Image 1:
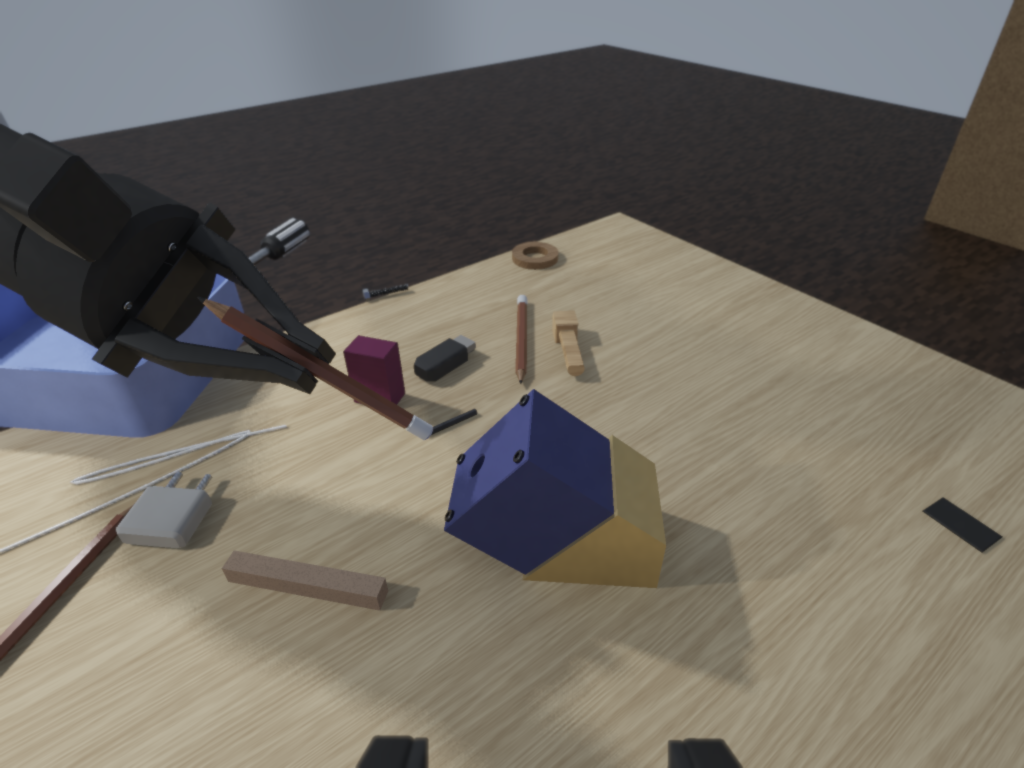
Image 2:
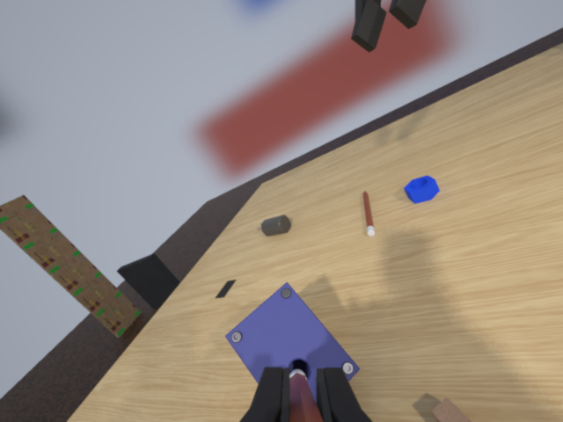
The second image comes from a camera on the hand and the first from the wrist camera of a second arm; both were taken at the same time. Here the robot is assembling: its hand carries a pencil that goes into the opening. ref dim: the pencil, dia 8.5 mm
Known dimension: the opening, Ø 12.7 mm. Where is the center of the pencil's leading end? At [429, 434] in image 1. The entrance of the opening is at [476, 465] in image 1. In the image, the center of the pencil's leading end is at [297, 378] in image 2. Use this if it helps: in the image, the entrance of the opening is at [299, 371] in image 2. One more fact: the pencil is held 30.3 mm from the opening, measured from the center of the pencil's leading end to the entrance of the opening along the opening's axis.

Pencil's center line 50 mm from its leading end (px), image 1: [342, 382]
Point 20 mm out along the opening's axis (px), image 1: [444, 446]
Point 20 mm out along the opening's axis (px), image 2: [300, 375]
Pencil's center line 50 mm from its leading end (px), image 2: [301, 398]
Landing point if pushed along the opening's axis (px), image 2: [296, 372]
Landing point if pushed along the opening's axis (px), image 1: [477, 462]
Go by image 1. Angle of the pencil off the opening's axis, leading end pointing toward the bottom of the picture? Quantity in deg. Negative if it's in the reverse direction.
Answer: 0
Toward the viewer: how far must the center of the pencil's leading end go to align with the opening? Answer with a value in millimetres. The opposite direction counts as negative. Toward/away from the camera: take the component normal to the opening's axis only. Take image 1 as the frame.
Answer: 0.6
